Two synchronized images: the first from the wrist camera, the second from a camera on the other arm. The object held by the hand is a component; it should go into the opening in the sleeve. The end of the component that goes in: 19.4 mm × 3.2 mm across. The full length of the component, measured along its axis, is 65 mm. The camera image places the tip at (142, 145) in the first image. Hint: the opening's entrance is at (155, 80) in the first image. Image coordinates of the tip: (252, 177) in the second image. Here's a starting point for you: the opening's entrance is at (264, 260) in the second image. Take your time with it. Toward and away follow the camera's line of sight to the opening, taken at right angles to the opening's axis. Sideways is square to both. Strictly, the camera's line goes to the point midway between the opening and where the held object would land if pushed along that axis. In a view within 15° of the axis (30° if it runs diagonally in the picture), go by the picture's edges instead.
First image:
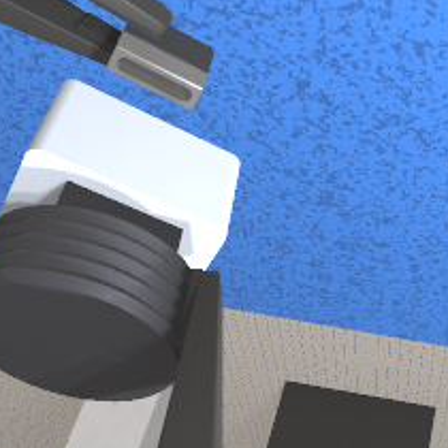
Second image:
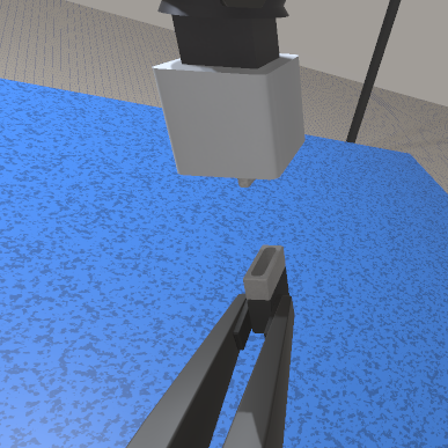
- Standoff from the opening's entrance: 29.7 mm
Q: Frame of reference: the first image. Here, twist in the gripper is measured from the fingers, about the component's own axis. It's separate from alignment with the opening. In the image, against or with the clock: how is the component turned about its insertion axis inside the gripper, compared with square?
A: with the clock
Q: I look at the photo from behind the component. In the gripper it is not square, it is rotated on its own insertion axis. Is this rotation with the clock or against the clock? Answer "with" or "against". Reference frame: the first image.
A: with
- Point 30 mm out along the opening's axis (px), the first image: (131, 143)
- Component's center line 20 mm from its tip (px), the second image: (242, 112)
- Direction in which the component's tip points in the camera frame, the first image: [-0.05, -0.67, 0.74]
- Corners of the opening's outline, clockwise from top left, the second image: (265, 246), (277, 247), (262, 276), (249, 275)
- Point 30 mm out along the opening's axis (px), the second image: (251, 179)
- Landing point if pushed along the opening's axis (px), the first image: (164, 82)
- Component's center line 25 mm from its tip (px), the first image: (119, 209)
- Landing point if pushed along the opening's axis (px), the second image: (264, 257)
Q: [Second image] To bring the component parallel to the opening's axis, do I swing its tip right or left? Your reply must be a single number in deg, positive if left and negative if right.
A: 0
